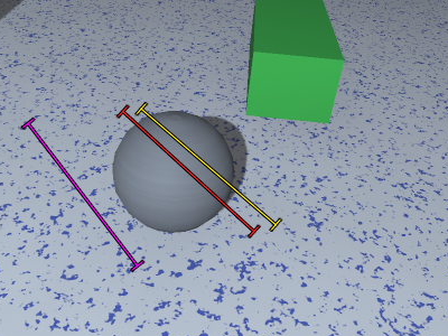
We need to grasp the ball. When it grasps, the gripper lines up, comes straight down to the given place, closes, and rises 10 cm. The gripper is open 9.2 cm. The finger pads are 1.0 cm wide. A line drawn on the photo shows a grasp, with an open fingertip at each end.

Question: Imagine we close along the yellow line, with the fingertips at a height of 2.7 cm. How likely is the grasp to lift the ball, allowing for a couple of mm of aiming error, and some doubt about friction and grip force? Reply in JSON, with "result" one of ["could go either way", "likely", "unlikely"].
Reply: {"result": "likely"}
